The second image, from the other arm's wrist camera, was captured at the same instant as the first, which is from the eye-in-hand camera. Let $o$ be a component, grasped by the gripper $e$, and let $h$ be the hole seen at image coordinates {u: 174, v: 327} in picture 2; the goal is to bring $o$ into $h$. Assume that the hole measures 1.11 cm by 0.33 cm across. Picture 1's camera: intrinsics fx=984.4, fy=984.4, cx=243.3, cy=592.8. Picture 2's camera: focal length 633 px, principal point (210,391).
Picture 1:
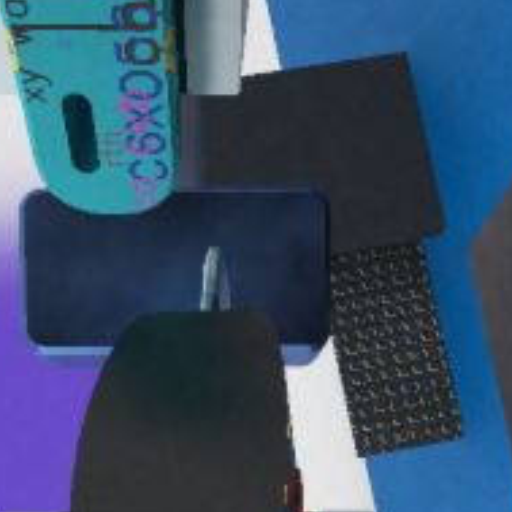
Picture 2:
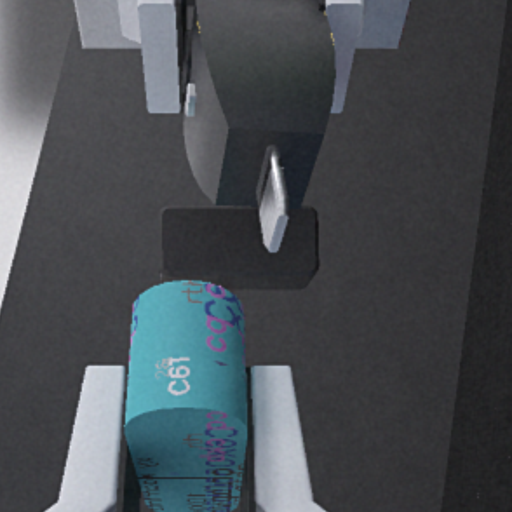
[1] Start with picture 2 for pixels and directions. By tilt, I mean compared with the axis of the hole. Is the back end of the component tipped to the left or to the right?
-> left
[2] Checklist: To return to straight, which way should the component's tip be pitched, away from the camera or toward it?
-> The tip should be pitched 3° away from the camera.
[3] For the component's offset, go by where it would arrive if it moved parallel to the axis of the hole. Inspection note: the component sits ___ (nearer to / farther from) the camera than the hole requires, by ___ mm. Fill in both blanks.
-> Nearer to, 15 mm
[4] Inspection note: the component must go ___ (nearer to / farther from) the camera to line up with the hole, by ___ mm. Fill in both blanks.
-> Farther from, 15 mm
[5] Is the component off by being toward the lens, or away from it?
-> Toward the lens, 15 mm.
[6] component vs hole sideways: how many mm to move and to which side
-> 16 mm, left
